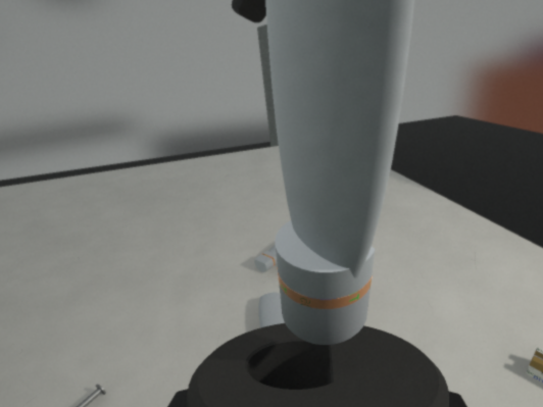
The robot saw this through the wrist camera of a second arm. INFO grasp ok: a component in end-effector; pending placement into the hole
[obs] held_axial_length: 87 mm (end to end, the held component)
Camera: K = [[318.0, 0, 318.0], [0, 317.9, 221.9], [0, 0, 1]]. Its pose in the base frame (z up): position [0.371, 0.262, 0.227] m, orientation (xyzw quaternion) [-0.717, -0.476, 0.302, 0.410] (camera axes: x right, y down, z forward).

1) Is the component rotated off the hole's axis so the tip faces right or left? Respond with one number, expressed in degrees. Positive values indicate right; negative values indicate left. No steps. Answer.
1
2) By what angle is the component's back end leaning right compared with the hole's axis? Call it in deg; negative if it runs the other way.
-1
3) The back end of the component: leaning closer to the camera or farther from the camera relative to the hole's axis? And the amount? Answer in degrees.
31 degrees closer
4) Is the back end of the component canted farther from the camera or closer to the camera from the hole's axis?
Closer
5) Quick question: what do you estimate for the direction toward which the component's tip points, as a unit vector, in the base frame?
[-0.08, -0.01, -1.00]
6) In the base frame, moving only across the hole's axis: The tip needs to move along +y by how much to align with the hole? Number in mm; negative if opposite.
-7
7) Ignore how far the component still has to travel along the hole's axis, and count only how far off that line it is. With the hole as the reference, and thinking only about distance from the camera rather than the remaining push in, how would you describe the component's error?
Further from the camera than the target
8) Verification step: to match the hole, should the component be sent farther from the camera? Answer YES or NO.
NO
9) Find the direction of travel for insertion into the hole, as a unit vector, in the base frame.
[0.40, -0.20, -0.90]
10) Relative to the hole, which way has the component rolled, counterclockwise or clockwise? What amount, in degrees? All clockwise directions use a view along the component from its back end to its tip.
35 degrees counterclockwise
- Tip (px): (324,309)
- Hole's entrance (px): (298,359)
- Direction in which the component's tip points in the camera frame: [0.00, 0.84, 0.55]
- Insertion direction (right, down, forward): [-0.01, 1.00, 0.04]
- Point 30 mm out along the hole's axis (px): (299,225)
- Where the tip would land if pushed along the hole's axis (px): (324,351)
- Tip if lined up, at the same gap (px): (298,315)
